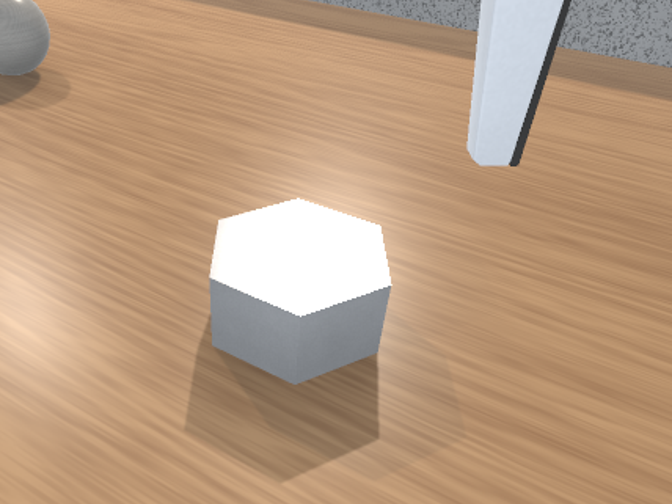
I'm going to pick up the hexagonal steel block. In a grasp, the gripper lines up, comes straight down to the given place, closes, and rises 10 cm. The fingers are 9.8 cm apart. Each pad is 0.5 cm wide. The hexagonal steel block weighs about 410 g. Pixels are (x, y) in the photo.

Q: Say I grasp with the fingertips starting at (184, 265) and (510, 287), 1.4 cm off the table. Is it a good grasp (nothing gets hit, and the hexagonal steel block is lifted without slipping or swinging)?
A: Yes
